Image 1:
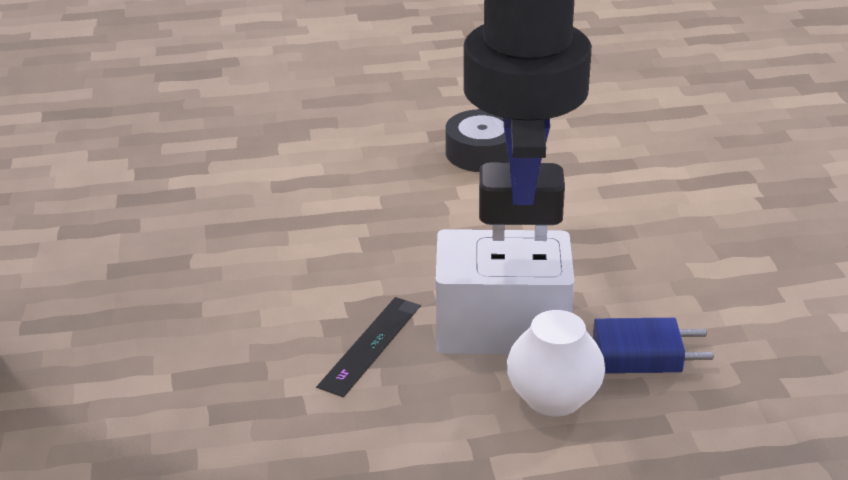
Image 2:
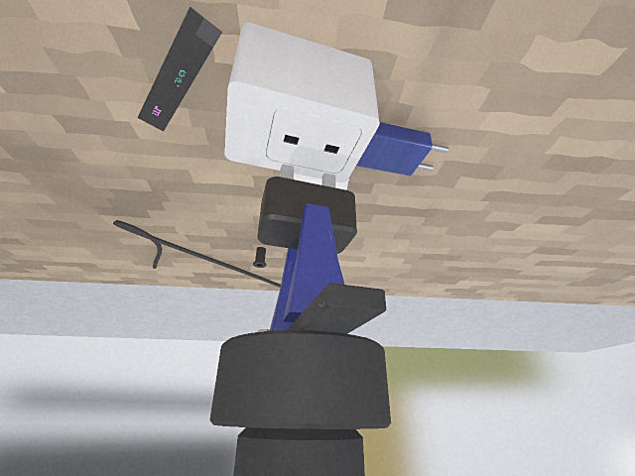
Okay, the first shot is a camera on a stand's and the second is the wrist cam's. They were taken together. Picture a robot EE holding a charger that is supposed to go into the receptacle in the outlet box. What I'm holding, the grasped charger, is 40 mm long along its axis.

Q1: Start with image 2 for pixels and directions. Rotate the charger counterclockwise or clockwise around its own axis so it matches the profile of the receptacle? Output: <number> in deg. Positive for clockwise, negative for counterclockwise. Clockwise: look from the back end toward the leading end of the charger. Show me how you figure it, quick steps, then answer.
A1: Across its leading end, its midline runs from [281, 165] to [334, 176]
Matched to the receptacle, that would run from [281, 165] to [334, 176]
So it's rolled about 0°
=> 0

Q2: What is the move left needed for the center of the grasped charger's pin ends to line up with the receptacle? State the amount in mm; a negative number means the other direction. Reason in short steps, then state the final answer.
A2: Leading end at [308, 171], receptacle at [311, 144]
Gap along the axis ≈ 14.6 mm
Pushed straight in, it lands at [308, 150]
Its miss has a component of 2.6 px left
Scale that way ≈ 1.89 px/mm
Offset = 2.6 / 1.89 = 1.4 mm
=> -1.4

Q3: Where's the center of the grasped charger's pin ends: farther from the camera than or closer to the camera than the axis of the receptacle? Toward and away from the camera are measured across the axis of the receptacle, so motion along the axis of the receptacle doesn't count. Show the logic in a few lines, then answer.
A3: Image 2: leading end at [308, 171], receptacle at [311, 144]
Image 1: leading end at [519, 239], receptacle at [518, 256]
Let g be the gap along the axis, d the offset away from image 2's camera, and s the offset to the right in image 2
s ≈ -1.4 mm
In image 2 it looks 13.2 mm out along the axis: 0.69 g + 0.72 d = 13.2
In image 1 it looks 9.1 mm out along the axis: 0.81 g - 0.56 d + 0.17 s = 9.1
Solving: g = 14.6 mm, d = 4.4 mm
=> farther

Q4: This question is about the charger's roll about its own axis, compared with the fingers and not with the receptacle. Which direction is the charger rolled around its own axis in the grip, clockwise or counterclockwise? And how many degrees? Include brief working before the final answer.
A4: Across its leading end, its midline runs from [281, 165] to [334, 176]
Square in the fingers, that would run from [281, 165] to [334, 176]
So it's rolled about 0°
=> 0°
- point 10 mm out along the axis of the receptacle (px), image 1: [519, 241]
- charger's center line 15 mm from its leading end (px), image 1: [520, 215]
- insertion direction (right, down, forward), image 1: [0.01, 0.82, 0.58]
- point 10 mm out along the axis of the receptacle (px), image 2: [311, 158]
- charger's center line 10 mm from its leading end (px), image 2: [307, 186]
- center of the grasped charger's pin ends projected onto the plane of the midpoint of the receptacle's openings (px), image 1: [518, 261]
